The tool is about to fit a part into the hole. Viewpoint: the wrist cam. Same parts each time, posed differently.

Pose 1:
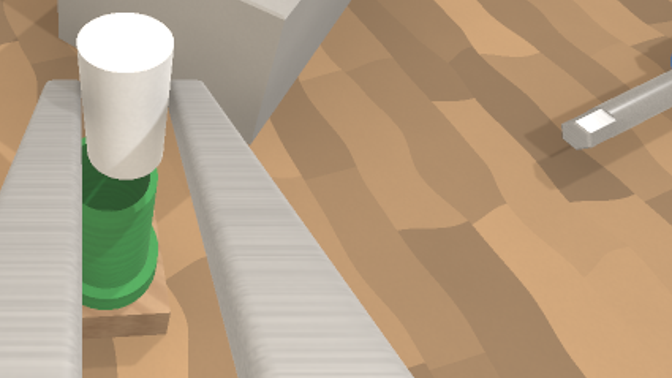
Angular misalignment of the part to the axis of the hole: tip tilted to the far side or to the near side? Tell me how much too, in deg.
Near side, 6°
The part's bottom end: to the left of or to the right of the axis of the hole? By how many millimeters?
Right, 2.7 mm
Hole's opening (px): (108, 173)
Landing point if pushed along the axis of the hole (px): (123, 167)

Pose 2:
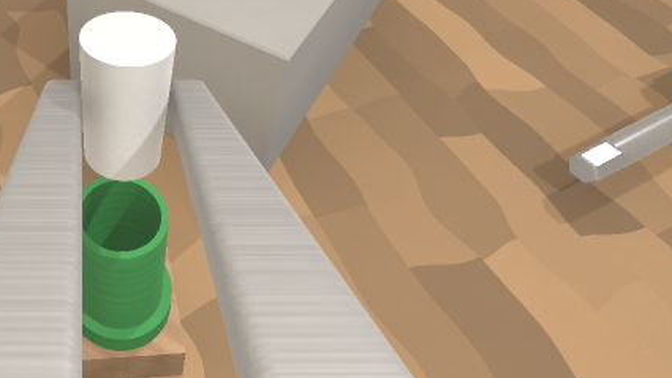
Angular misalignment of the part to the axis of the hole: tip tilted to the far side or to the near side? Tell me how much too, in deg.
Near side, 7°
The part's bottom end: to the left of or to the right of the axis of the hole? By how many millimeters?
Right, 0.1 mm
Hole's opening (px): (120, 214)
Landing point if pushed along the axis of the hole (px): (121, 205)

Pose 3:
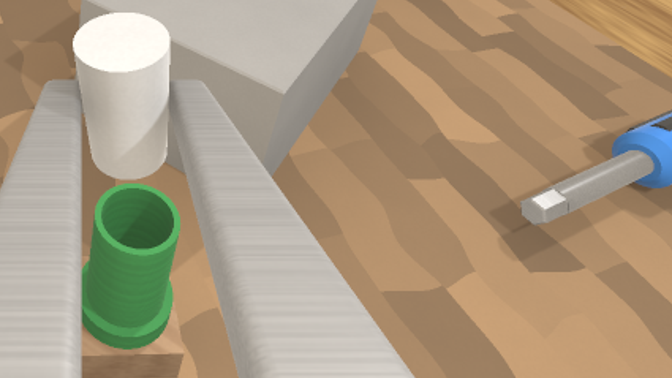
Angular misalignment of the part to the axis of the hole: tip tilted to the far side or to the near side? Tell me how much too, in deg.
Far side, 2°
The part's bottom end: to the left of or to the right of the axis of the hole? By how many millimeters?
Left, 3.6 mm
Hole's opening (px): (137, 217)
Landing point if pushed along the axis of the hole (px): (114, 247)

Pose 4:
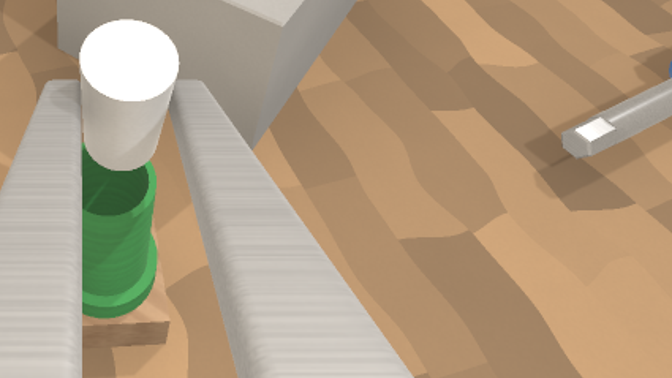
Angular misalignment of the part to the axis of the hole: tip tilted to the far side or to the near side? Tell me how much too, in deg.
Far side, 10°
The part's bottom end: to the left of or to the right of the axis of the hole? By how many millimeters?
Right, 2.1 mm
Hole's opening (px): (106, 178)
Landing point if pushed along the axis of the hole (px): (119, 156)

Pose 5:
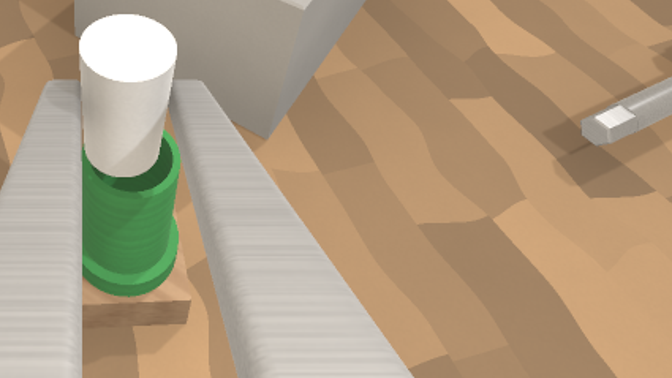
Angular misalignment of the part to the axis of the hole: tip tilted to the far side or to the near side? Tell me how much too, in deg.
0°
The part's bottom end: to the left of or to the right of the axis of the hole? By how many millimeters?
Left, 1.7 mm
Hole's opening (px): (130, 155)
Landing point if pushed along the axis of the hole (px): (121, 157)
